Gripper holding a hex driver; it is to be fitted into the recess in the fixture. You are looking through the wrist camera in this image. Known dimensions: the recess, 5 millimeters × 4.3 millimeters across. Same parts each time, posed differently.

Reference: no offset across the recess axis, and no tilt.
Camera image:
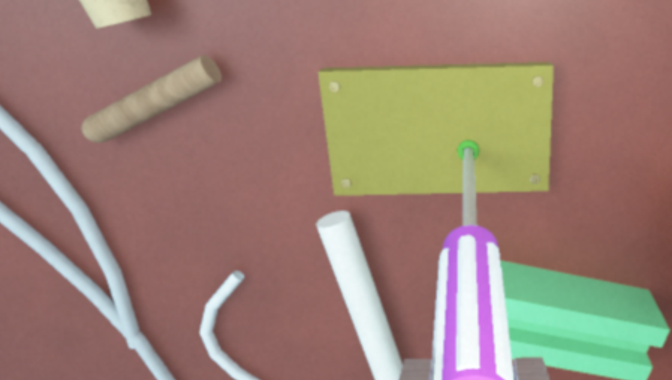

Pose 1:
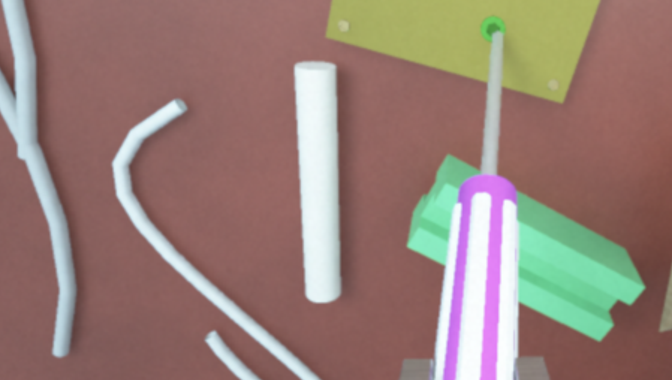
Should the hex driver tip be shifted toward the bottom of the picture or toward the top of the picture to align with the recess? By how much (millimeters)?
Up, 1.8 mm

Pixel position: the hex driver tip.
x=498, y=36

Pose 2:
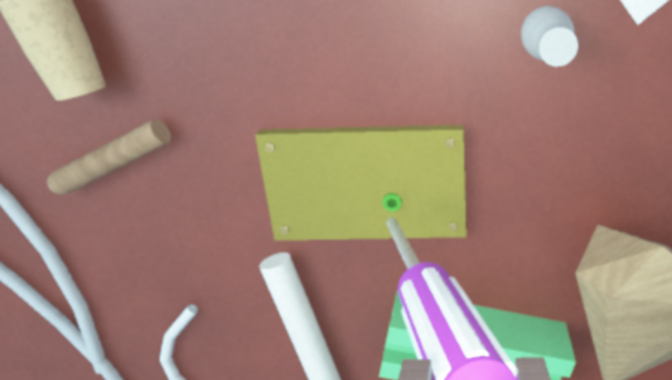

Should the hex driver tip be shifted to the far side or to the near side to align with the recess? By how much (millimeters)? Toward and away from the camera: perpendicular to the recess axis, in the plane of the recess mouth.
Far side, 2.8 mm

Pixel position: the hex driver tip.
x=391, y=221

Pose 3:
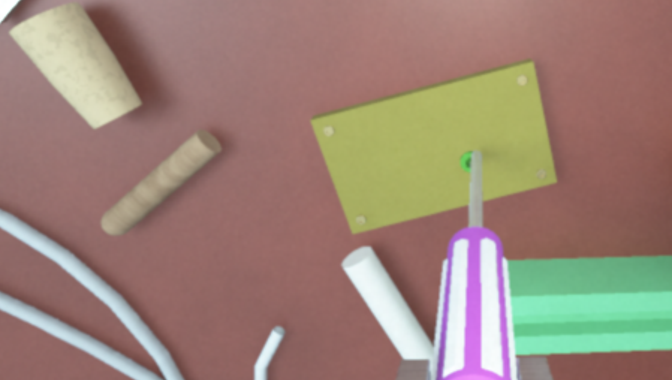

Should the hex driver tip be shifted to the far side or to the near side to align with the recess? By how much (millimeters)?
Far side, 3.4 mm

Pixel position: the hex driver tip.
x=476, y=154
